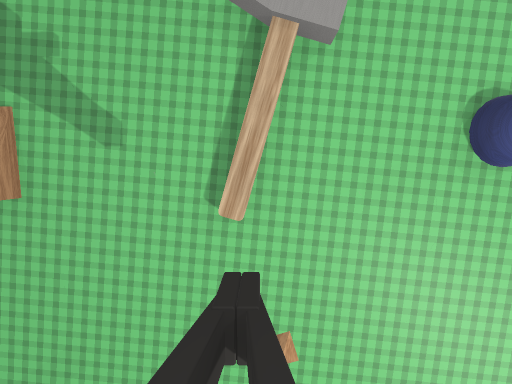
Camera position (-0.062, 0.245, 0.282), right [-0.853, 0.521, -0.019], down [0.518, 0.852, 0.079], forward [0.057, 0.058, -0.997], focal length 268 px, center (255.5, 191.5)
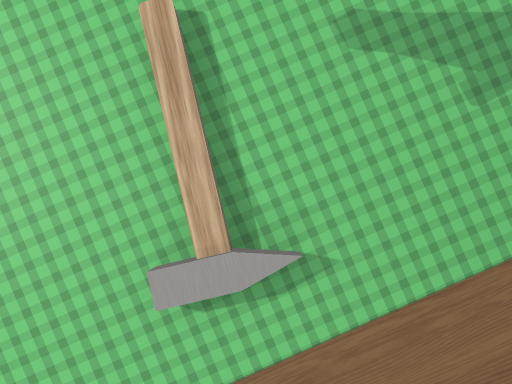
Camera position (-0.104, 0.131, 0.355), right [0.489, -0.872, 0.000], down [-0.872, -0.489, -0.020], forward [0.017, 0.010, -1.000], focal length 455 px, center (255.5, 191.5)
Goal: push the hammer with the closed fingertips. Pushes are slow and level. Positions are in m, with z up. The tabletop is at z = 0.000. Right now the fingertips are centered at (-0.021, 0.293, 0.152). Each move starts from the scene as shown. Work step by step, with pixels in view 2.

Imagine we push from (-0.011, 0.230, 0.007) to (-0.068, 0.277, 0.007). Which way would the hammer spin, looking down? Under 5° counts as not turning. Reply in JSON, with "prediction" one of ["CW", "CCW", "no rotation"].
Center of mass: (211, 258)
Path: (203, 32) to (113, 67)
Looking along the push, its line passes 0.164 m right of the center of mass.
Pushing on the right turns it counterclockwise.
Answer: {"prediction": "CCW"}

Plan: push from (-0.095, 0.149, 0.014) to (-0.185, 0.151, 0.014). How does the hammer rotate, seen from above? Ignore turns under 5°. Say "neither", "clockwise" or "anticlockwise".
Center of mass: (211, 258)
Path: (240, 178) to (179, 282)
Looking along the push, its line passes 0.011 m right of the center of mass.
Pushing on the right turns it counterclockwise.
Answer: anticlockwise

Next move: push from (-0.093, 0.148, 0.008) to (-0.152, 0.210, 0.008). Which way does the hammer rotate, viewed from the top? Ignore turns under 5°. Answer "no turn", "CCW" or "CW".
Center of mass: (211, 258)
Path: (244, 177) to (134, 205)
Looking along the push, its line passes 0.054 m right of the center of mass.
Pushing on the right turns it counterclockwise.
Answer: CCW

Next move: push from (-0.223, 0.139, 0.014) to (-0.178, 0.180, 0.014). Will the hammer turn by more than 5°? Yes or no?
Center of mass: (211, 258)
Path: (168, 334) to (150, 255)
Looking along the push, its line passes 0.044 m left of the center of mass.
Pushing on the left turns it clockwise.
Answer: Yes

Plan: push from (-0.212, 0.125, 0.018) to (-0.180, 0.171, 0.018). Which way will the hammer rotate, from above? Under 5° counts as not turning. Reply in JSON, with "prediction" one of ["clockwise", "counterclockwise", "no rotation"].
Center of mass: (211, 258)
Path: (190, 332) to (158, 263)
Looking along the push, its line passes 0.036 m left of the center of mass.
Pushing on the left turns it clockwise.
Answer: {"prediction": "clockwise"}

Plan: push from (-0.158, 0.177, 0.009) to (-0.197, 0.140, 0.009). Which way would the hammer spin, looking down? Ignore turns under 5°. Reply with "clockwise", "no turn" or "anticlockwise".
Center of mass: (211, 258)
Path: (168, 233) to (185, 302)
Looking along the push, its line passes 0.027 m right of the center of mass.
Pushing on the right turns it counterclockwise.
Answer: anticlockwise
